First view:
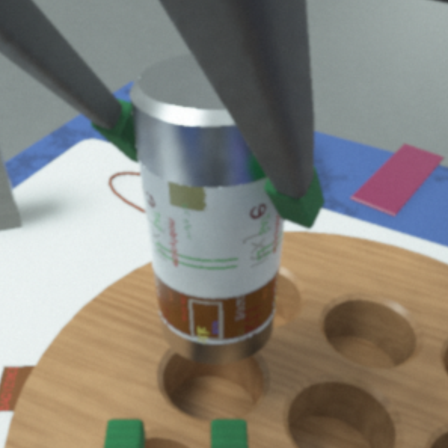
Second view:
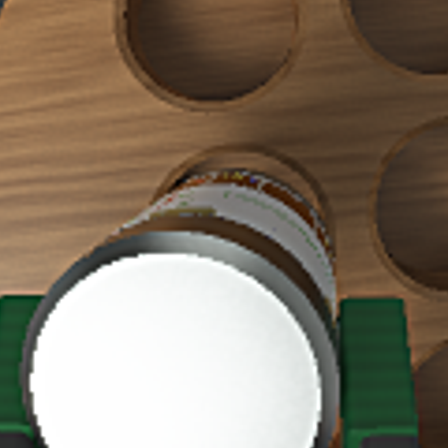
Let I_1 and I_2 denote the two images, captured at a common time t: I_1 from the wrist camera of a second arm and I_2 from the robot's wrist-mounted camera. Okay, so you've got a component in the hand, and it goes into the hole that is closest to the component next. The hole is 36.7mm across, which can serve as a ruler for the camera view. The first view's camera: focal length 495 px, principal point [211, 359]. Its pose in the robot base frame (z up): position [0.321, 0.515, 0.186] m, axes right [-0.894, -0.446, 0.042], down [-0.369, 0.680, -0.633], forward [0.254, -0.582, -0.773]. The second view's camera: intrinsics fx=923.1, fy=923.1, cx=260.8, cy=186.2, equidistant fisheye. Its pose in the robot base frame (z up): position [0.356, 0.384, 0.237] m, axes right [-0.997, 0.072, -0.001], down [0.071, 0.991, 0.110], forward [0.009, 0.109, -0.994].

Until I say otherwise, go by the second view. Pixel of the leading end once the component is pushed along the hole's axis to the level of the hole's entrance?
[240, 240]
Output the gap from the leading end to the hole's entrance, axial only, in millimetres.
25.3 mm
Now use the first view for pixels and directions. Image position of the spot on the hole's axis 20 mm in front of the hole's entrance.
[216, 337]
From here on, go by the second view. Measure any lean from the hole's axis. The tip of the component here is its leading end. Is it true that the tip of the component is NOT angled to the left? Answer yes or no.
yes
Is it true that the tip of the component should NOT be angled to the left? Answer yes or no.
no
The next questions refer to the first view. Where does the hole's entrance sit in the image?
[213, 374]
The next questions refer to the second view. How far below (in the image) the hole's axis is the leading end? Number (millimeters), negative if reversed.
0.0
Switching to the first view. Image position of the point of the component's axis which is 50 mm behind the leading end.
[215, 180]
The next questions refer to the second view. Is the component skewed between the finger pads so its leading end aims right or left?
right
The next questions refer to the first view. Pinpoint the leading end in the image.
[217, 326]
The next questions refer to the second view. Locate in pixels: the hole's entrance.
[240, 239]
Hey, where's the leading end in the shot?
[236, 263]
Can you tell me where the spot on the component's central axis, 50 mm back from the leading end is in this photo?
[201, 338]
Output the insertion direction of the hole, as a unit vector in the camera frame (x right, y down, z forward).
[0.00, -0.11, 0.99]
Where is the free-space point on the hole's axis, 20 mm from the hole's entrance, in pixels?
[237, 257]
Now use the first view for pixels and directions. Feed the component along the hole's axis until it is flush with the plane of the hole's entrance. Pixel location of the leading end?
[213, 374]
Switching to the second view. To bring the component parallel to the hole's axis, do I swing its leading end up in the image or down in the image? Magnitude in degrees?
0°
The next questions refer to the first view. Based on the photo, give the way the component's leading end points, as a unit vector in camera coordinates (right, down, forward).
[0.02, 0.66, 0.75]
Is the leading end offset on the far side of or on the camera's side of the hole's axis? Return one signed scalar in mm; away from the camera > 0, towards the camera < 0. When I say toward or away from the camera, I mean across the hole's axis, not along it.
0.0
